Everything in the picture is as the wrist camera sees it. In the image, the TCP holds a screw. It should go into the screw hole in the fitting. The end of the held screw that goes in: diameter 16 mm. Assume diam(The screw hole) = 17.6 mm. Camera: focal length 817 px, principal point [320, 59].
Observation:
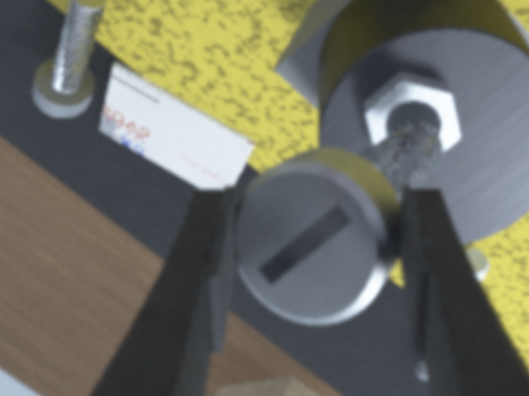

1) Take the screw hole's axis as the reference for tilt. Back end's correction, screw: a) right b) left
a
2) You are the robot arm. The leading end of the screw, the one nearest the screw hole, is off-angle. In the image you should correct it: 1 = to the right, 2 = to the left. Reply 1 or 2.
2
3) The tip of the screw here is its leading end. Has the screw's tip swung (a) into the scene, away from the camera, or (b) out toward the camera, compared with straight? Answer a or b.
a
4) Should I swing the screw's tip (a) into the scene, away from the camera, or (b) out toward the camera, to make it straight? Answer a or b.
b
